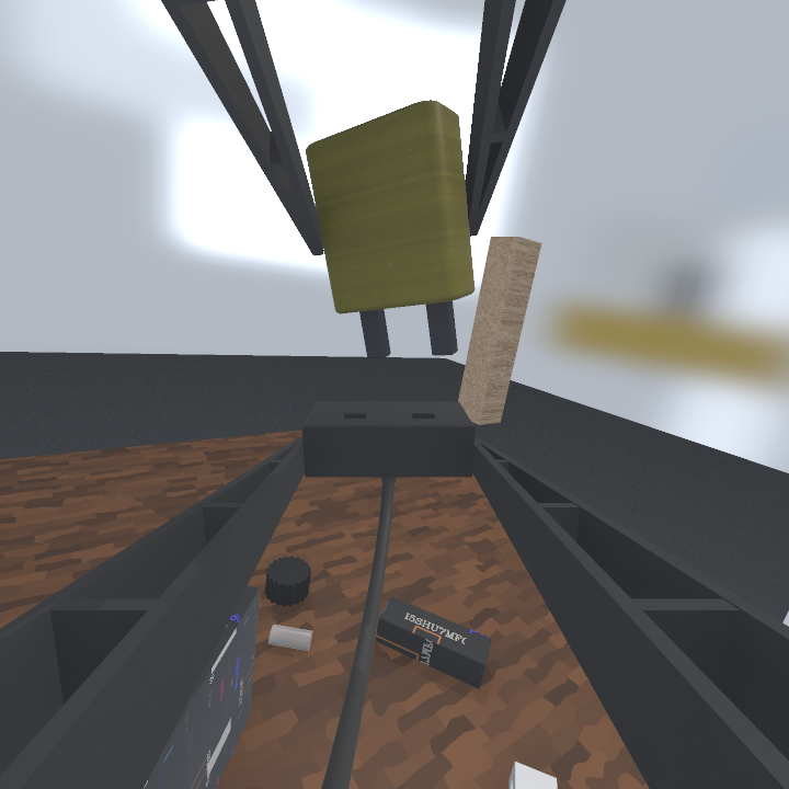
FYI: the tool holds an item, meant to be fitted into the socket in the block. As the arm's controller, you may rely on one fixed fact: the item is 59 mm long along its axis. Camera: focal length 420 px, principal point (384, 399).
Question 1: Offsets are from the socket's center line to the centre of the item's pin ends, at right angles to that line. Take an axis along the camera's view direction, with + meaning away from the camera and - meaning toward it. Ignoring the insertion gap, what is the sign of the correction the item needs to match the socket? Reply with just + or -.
+
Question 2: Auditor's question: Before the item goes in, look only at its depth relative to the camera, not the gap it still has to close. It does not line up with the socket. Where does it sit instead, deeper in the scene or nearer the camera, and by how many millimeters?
Nearer the camera, 3.3 mm
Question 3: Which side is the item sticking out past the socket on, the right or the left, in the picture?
right
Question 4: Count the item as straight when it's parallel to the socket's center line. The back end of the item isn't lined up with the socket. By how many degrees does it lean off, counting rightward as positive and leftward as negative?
-8.9°
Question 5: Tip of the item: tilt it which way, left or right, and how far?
8.9° to the left
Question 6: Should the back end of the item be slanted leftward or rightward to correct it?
It should be slanted rightward.
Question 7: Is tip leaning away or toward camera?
away
